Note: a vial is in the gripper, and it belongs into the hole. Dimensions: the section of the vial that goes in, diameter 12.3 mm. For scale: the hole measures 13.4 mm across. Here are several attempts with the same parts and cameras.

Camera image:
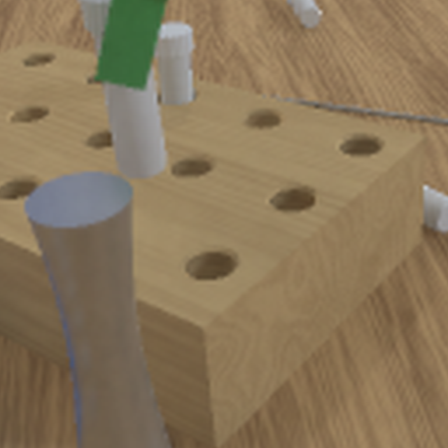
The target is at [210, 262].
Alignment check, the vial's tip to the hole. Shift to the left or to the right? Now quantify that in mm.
14.3 mm right

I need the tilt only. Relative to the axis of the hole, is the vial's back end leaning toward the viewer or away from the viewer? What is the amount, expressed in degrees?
2 deg toward

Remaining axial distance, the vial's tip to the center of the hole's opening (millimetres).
29.9 mm

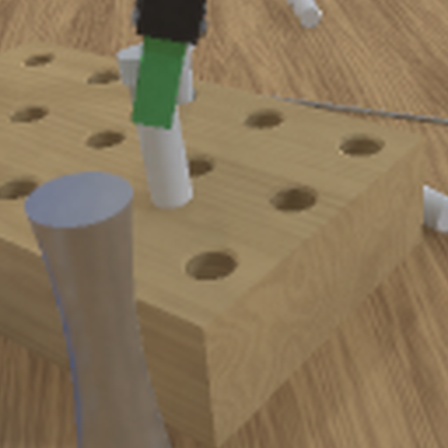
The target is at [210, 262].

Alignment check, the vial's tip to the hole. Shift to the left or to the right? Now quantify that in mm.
8.5 mm right

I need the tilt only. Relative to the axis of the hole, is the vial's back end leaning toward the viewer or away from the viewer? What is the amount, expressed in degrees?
5 deg away

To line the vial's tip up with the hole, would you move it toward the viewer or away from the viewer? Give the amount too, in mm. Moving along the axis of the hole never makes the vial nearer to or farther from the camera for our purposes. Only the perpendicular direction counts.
33.5 mm toward

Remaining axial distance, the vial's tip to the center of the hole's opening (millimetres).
0.8 mm

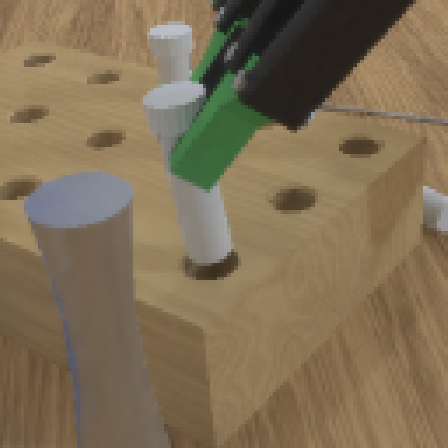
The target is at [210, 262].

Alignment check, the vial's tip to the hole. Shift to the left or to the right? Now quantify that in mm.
0.3 mm left

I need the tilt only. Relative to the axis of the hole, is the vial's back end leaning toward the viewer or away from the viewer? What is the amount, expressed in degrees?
1 deg away

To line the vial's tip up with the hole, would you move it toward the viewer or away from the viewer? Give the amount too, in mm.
1.6 mm toward

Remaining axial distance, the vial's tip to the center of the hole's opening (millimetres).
2.3 mm

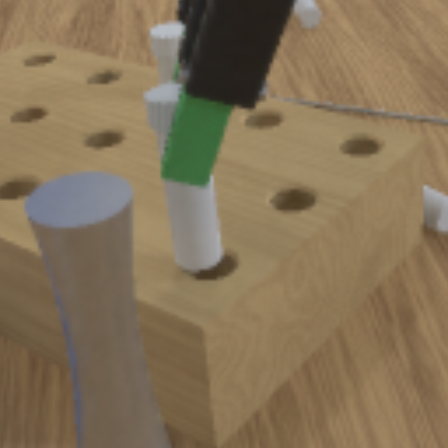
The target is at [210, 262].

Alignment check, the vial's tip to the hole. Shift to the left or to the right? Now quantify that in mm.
2.8 mm right

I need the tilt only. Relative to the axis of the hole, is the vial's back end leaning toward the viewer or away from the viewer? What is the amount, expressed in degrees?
5 deg away

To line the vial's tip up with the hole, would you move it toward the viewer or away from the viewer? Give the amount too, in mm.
2.8 mm away

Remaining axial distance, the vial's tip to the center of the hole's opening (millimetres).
3.2 mm

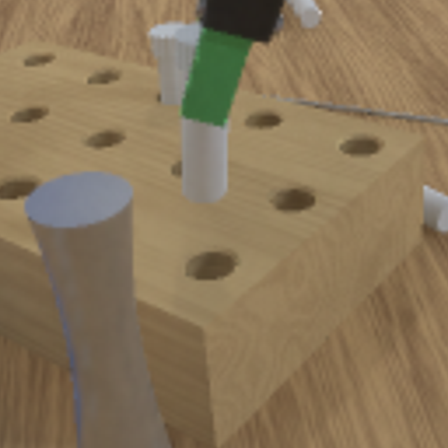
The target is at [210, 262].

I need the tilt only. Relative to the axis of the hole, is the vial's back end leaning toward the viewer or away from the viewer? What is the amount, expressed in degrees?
4 deg toward

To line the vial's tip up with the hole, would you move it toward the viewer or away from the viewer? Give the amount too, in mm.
14.2 mm toward

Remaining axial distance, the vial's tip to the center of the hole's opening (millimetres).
13.4 mm

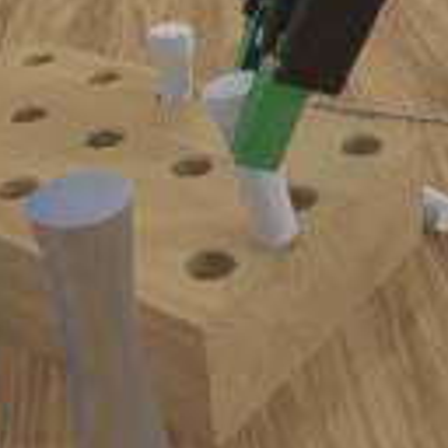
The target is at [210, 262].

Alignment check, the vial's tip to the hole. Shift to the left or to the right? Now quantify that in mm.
18.3 mm left

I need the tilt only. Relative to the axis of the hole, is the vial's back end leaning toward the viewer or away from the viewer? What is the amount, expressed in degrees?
0 deg

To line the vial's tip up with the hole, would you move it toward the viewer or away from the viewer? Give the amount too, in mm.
9.2 mm toward

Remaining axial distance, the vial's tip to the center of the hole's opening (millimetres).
1.2 mm

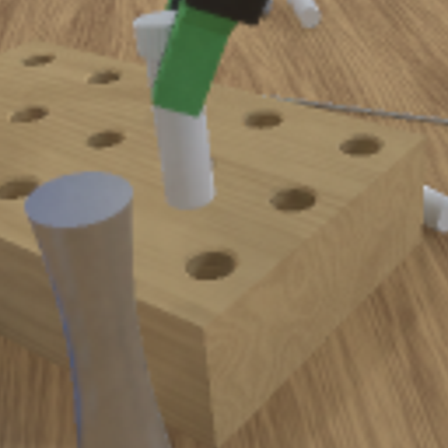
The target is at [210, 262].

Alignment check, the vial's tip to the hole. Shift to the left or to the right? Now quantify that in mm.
3.2 mm right

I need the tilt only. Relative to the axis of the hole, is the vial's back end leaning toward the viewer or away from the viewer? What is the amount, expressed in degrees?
6 deg away

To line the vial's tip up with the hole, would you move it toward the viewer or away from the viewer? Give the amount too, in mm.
3.7 mm away

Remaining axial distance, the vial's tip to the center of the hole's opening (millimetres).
21.9 mm

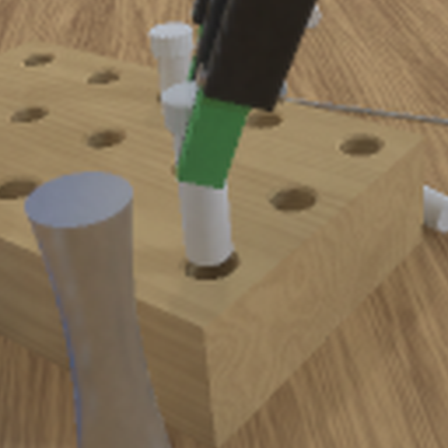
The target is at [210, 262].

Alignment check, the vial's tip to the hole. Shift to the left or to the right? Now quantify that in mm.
0.0 mm

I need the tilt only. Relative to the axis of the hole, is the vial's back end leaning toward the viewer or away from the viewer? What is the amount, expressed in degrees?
0 deg

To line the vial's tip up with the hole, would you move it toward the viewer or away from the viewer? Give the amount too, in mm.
0.0 mm

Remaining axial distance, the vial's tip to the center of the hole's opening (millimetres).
2.7 mm
